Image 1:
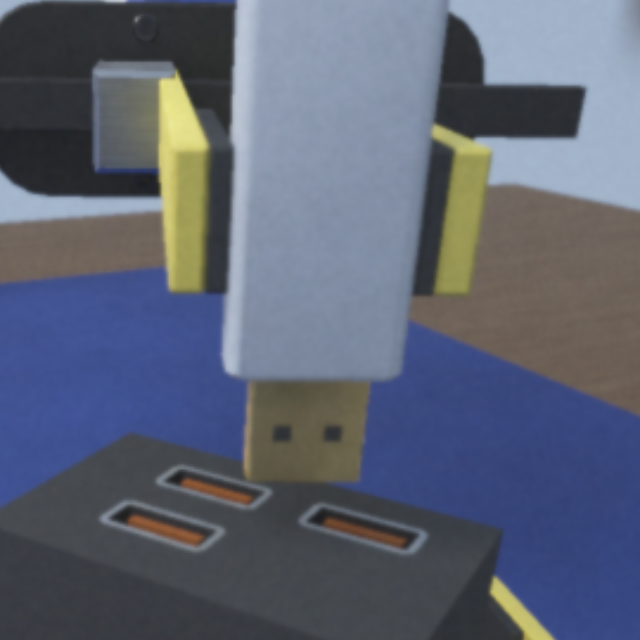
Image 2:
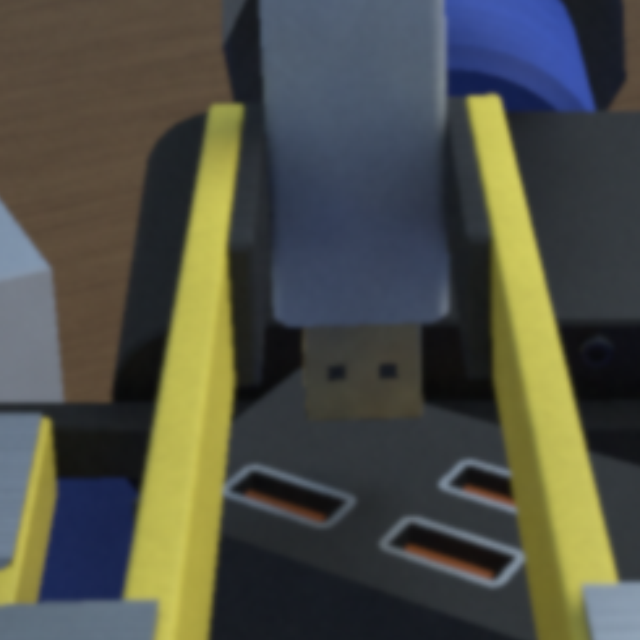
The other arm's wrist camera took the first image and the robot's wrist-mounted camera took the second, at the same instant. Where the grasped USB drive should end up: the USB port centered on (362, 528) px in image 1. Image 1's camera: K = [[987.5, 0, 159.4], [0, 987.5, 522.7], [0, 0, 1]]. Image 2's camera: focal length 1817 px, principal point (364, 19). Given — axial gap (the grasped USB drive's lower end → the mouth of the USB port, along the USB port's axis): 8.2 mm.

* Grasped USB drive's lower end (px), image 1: (300, 474)
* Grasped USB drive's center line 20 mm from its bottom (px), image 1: (315, 291)
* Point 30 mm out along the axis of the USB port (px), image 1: (395, 266)
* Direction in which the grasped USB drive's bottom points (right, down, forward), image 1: [-0.01, 0.89, 0.47]
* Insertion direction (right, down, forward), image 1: [-0.01, 0.88, 0.47]
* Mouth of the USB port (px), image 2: (287, 496)
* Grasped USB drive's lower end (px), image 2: (363, 409)
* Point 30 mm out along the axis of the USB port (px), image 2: (275, 235)
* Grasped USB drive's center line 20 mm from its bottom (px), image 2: (358, 236)
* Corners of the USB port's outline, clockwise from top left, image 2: (226, 491), (252, 468), (349, 500), (324, 524)
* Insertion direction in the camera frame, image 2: [0.03, 0.95, 0.32]
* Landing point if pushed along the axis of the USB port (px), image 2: (365, 477)
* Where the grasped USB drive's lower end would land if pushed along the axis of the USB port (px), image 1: (294, 540)

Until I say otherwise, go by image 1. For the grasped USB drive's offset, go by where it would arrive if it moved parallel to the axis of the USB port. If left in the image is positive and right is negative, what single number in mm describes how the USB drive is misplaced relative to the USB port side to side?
+7.4 mm

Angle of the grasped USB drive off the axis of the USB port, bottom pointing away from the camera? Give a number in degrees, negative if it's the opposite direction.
-0.2

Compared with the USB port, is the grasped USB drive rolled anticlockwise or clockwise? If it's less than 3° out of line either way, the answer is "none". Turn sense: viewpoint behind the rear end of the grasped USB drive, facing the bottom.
Anticlockwise

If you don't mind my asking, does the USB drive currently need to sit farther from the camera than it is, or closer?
farther

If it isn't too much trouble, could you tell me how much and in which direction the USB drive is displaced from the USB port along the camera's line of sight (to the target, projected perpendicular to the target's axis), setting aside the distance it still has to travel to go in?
4.7 mm toward the camera

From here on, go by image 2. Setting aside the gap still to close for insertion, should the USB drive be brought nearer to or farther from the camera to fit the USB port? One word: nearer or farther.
nearer

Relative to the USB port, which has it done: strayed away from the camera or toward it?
away
